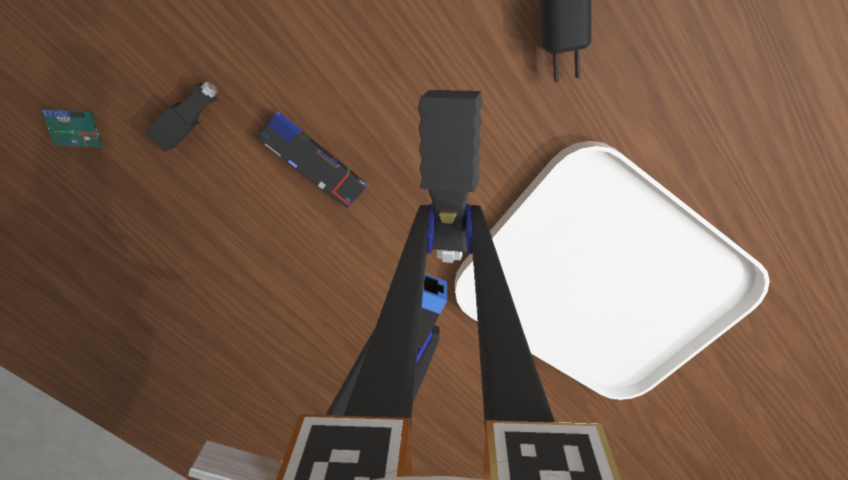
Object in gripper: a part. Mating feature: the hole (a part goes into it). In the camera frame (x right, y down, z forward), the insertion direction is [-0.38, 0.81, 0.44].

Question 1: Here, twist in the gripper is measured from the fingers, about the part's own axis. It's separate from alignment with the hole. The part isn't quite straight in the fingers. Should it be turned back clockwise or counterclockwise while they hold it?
It should be turned back counterclockwise, 10 degrees.
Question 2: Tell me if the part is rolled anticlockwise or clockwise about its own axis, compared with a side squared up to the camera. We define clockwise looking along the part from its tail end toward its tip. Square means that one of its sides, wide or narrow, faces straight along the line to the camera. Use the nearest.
clockwise
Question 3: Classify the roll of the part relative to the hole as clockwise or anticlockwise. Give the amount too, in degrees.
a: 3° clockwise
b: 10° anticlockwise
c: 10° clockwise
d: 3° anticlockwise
c
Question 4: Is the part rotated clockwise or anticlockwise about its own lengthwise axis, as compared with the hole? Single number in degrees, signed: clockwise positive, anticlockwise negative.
+10
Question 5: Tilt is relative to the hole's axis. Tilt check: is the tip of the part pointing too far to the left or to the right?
right
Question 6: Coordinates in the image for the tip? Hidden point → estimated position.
(449, 256)
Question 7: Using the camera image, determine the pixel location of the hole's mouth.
(431, 285)
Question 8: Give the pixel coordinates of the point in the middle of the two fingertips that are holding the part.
(449, 212)
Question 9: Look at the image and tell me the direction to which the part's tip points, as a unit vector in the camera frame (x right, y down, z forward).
[0.02, 0.88, 0.47]
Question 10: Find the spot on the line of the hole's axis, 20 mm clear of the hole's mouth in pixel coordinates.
(453, 239)
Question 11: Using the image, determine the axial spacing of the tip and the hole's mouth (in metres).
0.0130
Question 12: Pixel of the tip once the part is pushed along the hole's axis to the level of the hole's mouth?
(435, 285)
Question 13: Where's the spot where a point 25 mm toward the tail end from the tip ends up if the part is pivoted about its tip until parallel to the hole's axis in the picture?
(480, 195)
